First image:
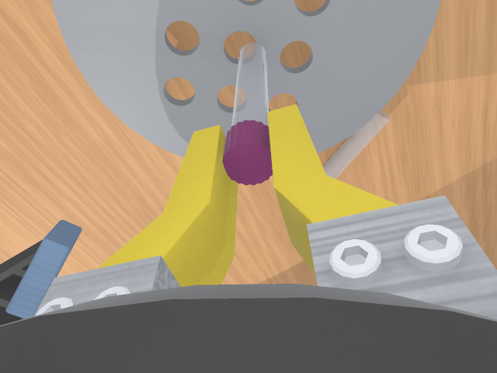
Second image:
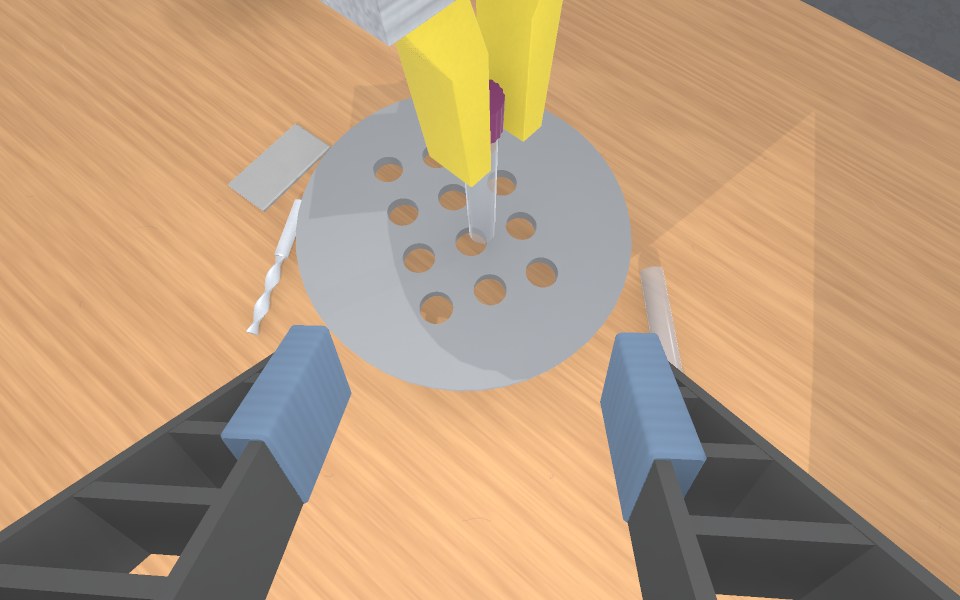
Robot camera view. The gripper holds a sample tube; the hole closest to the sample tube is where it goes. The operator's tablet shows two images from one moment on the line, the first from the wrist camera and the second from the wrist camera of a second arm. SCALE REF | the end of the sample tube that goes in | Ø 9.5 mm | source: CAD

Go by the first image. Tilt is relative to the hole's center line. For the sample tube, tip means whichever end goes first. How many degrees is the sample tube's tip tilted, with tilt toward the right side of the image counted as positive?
3°

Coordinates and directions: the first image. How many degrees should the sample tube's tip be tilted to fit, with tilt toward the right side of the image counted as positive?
-3°

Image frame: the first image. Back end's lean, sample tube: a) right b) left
b

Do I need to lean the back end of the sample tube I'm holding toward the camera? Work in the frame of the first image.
No.

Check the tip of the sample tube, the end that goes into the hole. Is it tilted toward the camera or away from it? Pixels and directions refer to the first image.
Away from it

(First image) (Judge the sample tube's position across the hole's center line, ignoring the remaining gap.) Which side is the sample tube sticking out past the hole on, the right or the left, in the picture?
right

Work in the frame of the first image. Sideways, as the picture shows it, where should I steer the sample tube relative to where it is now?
Further left

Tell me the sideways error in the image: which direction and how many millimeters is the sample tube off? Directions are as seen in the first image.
Right, 4.2 mm

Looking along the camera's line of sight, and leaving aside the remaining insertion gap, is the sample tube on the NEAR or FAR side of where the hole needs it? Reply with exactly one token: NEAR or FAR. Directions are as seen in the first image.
FAR

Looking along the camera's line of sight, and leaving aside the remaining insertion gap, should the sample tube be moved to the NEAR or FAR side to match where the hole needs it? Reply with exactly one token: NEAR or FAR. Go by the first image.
NEAR
